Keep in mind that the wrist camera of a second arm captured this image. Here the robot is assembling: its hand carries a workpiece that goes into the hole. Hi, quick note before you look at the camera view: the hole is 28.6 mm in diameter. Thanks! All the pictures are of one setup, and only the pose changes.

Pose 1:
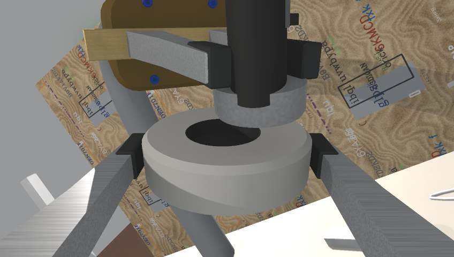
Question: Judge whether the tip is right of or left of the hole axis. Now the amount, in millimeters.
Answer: Right, 13 mm

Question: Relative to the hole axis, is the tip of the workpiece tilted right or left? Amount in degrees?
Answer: Right, 4 deg

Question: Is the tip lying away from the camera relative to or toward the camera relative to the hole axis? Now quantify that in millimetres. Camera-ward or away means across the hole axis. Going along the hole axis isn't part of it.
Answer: Toward, 14 mm

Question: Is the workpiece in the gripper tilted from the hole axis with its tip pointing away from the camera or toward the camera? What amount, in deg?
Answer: Away, 3 deg

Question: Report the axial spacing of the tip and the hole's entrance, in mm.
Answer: 12 mm

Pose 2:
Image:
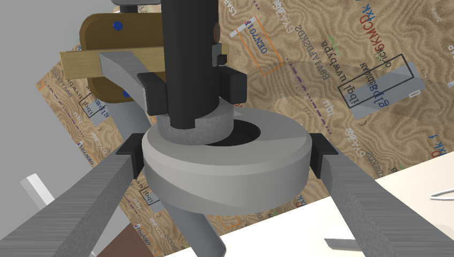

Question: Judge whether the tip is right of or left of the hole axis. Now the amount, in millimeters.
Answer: Left, 10 mm

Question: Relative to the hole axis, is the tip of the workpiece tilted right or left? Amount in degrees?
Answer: Left, 1 deg

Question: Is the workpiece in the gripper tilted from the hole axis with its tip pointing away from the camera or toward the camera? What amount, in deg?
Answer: Away, 1 deg

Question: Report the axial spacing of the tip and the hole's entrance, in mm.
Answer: 1 mm

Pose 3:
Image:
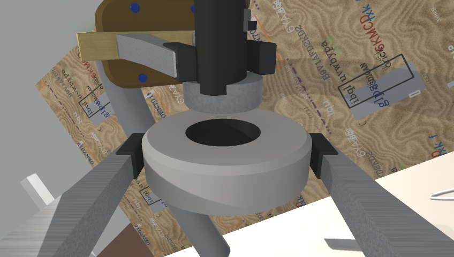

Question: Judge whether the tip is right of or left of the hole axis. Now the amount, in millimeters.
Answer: 0 mm

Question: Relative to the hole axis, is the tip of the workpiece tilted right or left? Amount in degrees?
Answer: 0 deg

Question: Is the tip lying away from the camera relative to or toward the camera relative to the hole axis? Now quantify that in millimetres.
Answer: 0 mm

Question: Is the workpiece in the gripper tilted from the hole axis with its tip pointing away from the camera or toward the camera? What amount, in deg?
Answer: 0 deg

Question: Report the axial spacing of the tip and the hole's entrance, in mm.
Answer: 11 mm

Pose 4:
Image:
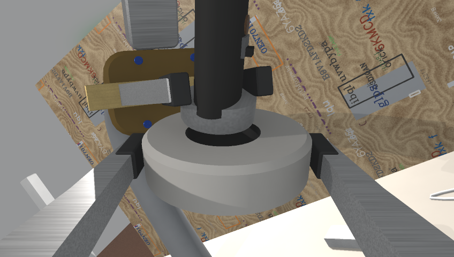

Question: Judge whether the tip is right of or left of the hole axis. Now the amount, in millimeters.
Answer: Left, 2 mm

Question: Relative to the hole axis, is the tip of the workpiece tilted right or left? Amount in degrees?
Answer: Left, 3 deg

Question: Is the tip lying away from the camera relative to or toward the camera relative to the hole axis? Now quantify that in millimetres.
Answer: Away, 4 mm

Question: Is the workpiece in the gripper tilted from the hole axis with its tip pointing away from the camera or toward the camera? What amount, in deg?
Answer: Away, 6 deg

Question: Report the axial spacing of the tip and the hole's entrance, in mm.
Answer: 4 mm

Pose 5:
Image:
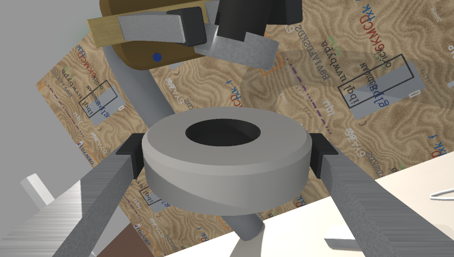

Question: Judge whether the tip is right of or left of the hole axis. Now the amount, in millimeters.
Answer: Right, 4 mm

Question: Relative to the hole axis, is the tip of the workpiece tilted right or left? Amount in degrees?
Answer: Left, 13 deg

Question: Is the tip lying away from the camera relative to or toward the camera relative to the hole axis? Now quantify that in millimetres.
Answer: Away, 2 mm

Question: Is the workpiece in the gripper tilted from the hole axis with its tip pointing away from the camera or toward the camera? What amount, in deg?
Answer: Toward, 6 deg

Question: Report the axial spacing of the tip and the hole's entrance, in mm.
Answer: 26 mm

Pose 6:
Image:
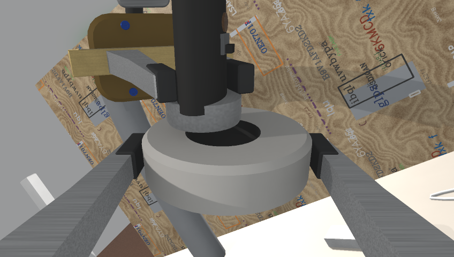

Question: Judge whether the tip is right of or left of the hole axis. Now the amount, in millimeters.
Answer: Left, 7 mm

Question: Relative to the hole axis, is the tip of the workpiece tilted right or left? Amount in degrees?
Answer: 0 deg

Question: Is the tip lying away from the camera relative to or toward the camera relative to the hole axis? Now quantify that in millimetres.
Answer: Away, 3 mm

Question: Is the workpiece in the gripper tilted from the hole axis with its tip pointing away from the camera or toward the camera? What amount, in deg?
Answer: 0 deg

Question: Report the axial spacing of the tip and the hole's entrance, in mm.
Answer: 4 mm

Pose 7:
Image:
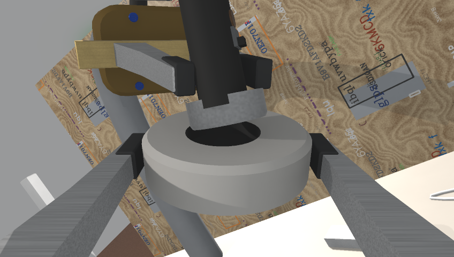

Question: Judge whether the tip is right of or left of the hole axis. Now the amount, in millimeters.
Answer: Right, 2 mm

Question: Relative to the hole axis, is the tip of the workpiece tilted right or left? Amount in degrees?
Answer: Right, 11 deg

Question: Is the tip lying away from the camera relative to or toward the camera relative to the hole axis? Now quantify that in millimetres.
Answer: Toward, 3 mm

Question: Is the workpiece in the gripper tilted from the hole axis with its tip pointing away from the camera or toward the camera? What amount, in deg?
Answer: Toward, 16 deg

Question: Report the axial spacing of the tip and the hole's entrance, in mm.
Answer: 5 mm

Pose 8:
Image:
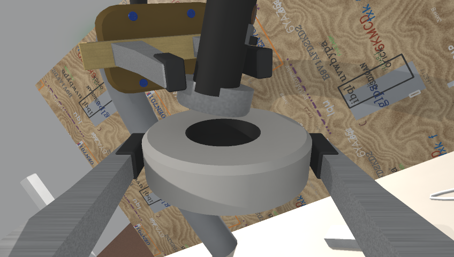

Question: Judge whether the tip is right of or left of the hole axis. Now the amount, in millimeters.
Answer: Left, 4 mm

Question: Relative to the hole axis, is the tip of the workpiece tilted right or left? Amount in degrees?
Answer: Left, 12 deg

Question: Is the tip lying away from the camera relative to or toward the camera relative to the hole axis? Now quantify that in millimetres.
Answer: Away, 5 mm

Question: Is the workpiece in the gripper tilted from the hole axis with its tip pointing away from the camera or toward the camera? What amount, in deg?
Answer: Toward, 5 deg

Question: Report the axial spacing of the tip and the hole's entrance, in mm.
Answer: 8 mm
